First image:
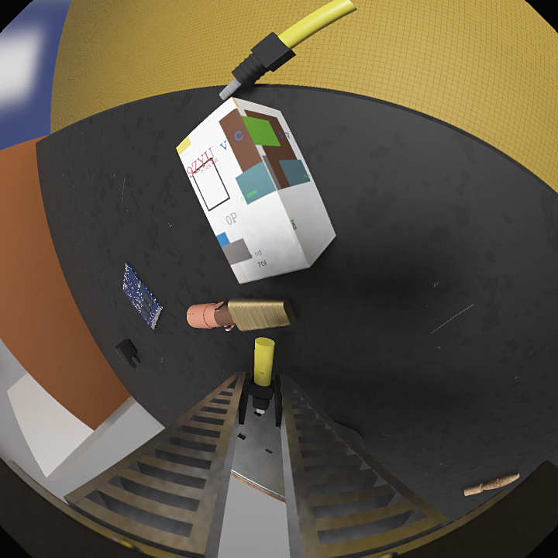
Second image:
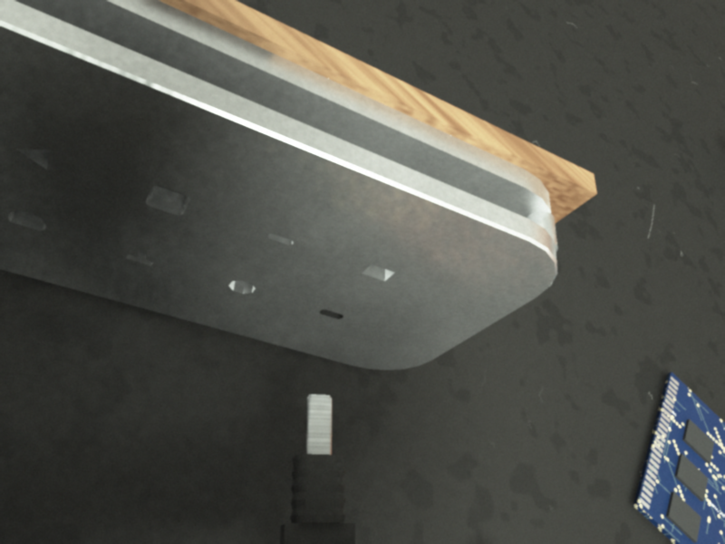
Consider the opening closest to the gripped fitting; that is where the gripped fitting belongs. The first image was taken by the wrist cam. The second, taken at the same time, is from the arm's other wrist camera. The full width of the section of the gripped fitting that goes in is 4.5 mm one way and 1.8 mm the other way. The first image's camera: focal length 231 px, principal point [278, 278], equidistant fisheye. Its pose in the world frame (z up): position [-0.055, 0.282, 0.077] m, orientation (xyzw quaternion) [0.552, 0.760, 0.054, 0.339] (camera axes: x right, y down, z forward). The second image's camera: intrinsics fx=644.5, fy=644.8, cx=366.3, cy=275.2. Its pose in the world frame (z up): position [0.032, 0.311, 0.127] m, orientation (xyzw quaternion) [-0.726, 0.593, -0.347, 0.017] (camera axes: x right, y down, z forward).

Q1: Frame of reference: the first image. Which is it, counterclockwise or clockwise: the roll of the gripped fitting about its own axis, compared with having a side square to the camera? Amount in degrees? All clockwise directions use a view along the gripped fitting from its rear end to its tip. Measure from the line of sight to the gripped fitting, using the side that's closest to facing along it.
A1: Can't tell exactly from this view: probably between 44° clockwise and 6° clockwise. I'd look again from closer, or from another side.
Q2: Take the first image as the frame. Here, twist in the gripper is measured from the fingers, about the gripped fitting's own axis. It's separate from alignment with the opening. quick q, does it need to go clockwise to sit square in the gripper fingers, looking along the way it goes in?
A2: no
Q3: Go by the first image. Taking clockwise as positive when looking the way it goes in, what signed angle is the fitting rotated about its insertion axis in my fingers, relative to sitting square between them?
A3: 12°
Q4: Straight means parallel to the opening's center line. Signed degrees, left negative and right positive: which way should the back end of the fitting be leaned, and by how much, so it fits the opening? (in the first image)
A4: +5°
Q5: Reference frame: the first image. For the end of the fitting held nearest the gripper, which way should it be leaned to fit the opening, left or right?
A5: right
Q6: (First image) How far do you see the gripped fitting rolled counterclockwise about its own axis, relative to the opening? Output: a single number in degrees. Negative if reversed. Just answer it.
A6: 15
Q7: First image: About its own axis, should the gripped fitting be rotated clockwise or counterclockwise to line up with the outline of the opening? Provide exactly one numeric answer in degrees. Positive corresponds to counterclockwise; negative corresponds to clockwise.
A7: -15
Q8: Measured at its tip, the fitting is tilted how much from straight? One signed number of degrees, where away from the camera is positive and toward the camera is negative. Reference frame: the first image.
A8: -5°
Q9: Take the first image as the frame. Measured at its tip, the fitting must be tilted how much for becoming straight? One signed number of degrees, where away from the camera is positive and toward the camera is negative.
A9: +5°
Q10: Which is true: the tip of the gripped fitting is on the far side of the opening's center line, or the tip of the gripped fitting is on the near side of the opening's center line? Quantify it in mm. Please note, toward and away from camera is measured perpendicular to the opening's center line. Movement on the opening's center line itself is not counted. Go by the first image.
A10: near side, 6 mm
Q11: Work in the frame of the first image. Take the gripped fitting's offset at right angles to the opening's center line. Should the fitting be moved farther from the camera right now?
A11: Yes
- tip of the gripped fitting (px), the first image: [260, 412]
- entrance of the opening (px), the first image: [257, 413]
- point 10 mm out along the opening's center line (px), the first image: [258, 408]
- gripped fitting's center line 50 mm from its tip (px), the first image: [263, 356]
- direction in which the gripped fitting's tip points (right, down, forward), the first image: [-0.08, 0.87, 0.49]
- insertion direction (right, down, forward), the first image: [-0.16, 0.80, 0.58]
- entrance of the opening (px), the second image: [331, 314]
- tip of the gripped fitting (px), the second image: [319, 395]
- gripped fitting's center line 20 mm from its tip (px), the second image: [317, 516]
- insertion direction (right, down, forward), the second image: [0.06, -0.85, 0.52]
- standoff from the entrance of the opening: 20 mm
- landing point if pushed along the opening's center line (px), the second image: [328, 298]
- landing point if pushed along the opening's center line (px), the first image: [257, 422]
